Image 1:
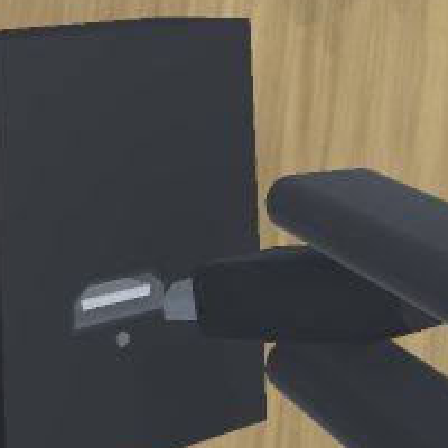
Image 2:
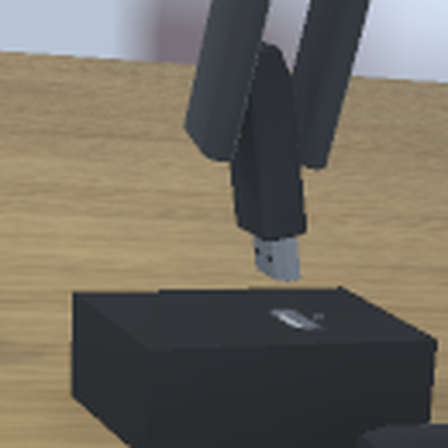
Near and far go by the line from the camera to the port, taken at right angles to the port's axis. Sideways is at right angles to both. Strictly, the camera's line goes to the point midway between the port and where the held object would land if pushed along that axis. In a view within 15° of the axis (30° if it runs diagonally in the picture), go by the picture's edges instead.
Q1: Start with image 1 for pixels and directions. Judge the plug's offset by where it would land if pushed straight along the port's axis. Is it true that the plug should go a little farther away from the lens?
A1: No
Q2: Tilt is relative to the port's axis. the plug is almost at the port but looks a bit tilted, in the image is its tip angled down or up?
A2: its tip is angled down.
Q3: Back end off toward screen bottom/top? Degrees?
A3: Toward screen top, 10°
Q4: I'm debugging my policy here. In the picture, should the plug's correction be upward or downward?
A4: Downward
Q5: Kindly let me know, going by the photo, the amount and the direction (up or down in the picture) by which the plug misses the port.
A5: Up, 3.9 mm
